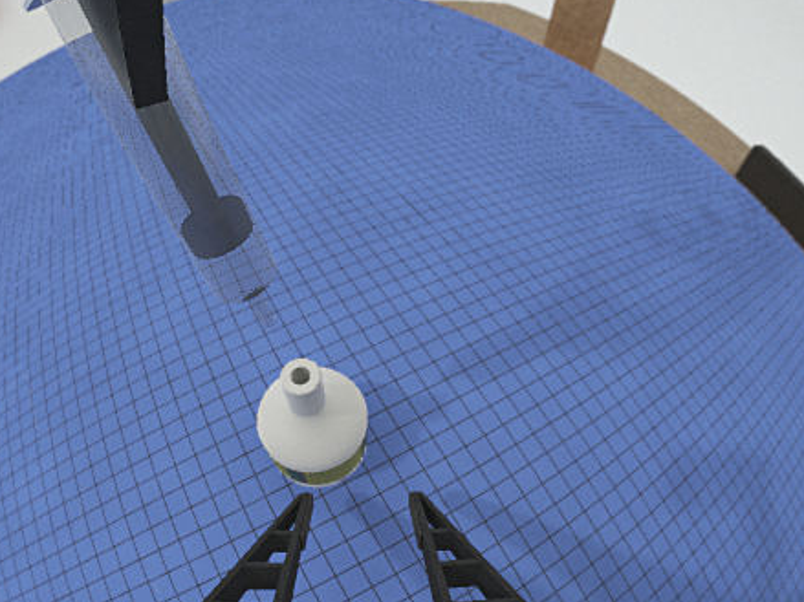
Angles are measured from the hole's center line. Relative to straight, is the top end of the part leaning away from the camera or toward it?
It leans 6.8 degrees away from the camera.
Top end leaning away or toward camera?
away
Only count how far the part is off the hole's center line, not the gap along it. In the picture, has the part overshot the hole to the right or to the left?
It has overshot to the left.
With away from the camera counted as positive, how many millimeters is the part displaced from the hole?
11 mm
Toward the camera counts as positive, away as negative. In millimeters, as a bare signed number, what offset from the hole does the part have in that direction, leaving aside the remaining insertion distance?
-11
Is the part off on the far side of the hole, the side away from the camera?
Yes
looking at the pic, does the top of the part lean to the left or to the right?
left
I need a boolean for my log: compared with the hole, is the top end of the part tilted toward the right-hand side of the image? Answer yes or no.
no
